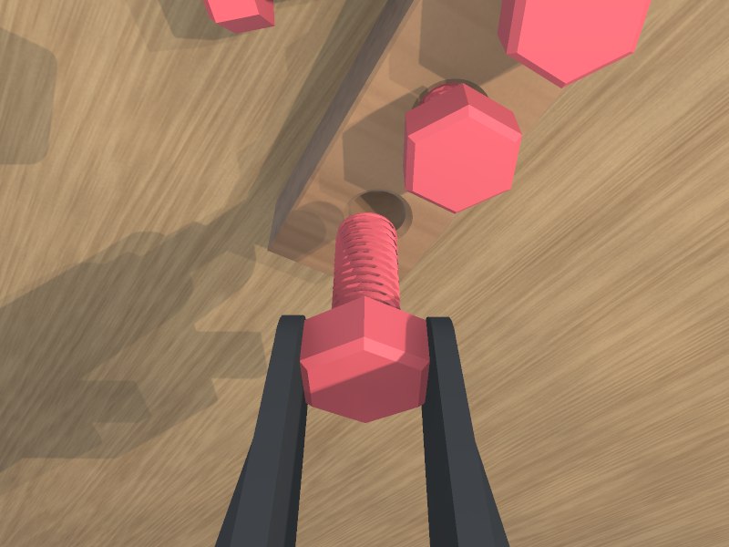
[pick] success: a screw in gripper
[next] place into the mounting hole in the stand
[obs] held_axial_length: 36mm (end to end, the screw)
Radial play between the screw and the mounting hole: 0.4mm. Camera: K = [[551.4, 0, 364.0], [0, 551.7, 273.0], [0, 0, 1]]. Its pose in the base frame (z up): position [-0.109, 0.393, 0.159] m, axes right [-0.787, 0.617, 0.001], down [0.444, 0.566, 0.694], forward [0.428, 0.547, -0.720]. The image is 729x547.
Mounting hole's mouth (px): (377, 218)
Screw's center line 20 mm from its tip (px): (365, 311)
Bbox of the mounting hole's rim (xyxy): [348, 194, 406, 240]
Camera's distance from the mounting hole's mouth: 12.3 cm
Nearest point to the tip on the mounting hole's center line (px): (378, 260)
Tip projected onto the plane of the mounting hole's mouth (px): (366, 193)

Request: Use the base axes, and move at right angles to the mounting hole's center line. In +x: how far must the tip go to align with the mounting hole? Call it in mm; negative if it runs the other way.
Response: 2.2

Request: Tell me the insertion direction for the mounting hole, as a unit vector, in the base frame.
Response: [0.00, 0.00, -1.00]

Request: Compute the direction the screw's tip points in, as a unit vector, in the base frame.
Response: [-0.01, 0.01, -1.00]

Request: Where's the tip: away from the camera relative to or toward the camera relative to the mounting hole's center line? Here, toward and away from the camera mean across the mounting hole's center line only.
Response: Toward

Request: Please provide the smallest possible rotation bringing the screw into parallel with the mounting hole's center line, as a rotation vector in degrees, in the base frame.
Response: [0, -1, 0]

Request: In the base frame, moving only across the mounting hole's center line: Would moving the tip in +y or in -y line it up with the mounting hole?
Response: +y

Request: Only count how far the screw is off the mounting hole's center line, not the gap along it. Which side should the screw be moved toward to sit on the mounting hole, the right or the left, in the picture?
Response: right

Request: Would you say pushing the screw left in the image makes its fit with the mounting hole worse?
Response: Yes

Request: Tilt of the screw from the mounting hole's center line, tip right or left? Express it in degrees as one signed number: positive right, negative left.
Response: 1
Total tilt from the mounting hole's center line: 1°
